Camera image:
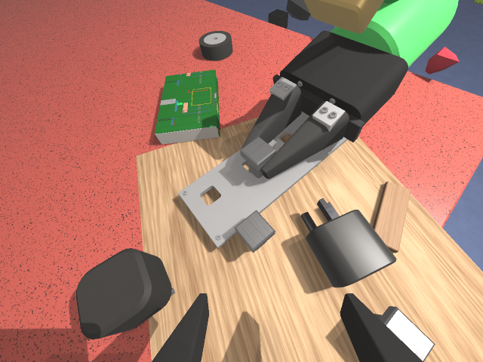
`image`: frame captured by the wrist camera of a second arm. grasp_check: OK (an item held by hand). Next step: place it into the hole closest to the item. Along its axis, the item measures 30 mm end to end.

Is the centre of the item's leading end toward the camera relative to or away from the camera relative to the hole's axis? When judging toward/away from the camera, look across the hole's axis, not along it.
Toward

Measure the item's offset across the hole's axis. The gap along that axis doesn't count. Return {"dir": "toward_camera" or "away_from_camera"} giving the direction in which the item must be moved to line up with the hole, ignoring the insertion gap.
{"dir": "away_from_camera"}

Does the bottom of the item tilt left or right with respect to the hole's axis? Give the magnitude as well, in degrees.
0.0°

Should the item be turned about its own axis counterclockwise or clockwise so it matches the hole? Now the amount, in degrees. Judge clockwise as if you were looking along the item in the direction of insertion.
Clockwise, 1.4°

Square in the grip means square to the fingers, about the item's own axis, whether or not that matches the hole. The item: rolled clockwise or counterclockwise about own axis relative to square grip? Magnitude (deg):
0.0°

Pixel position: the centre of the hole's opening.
(252, 164)

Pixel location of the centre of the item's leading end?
(258, 169)

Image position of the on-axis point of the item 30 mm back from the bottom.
(257, 149)

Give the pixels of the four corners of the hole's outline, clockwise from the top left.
(241, 164), (253, 155), (263, 164), (251, 174)

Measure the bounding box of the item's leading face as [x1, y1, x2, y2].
[247, 160, 270, 179]

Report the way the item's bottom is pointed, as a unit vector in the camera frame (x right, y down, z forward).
[0.08, 0.50, 0.86]

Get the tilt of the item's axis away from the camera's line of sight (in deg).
33.3°

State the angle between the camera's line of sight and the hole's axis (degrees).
35.0°

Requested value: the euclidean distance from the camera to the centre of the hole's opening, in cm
19.3 cm

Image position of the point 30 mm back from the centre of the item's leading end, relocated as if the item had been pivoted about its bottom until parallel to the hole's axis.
(257, 149)

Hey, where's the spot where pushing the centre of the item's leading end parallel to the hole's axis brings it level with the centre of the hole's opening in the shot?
(258, 170)

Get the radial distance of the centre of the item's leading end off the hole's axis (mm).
10 mm
